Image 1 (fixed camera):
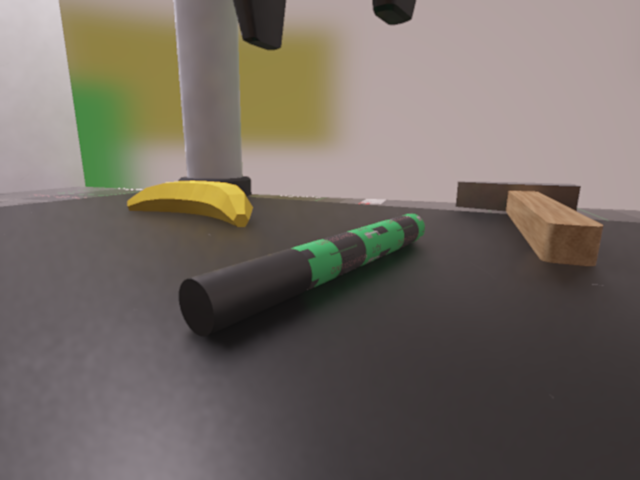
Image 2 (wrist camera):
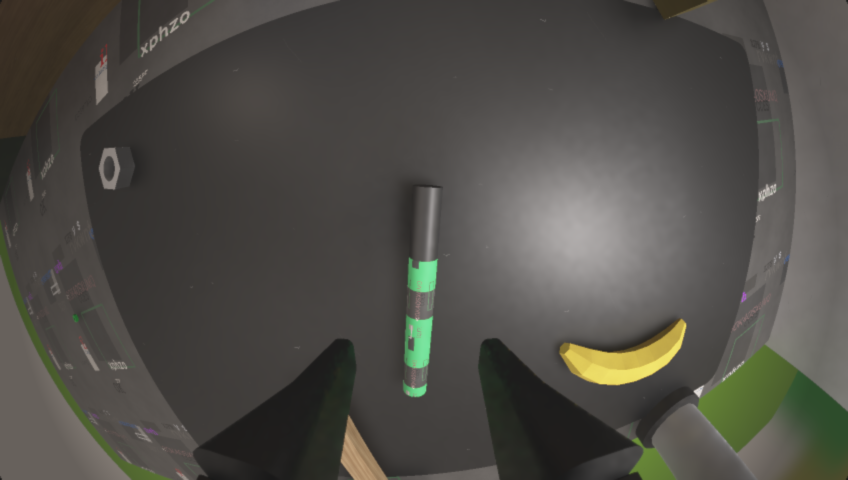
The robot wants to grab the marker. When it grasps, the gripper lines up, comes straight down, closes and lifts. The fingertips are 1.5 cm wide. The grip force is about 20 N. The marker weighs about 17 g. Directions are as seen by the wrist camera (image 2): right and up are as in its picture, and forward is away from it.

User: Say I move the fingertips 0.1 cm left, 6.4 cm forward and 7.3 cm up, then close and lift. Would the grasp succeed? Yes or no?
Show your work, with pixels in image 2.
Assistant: Open fingertips: [379, 179] and [458, 179]
Their height above the table: 0.5 cm
Way in: clear.
The fingers overlap it by 1.1 cm from their tips.
Width at the pads: 1.5 cm
Once gripped, the pads press on it head-on.
Weight: about 17 g
Center of mass: [420, 303], 6.9 cm horizontally from the middle of where it's gripped
The pads can hold that.
Answer: Yes
